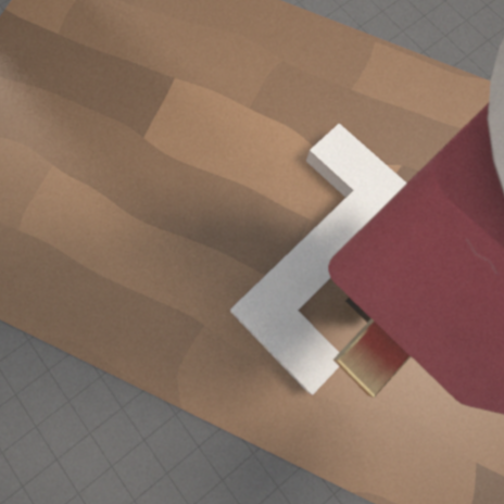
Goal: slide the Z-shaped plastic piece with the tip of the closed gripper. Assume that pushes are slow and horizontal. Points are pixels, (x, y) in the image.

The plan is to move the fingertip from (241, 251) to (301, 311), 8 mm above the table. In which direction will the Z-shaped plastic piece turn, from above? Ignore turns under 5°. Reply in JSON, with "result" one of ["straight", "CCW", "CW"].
{"result": "CCW"}
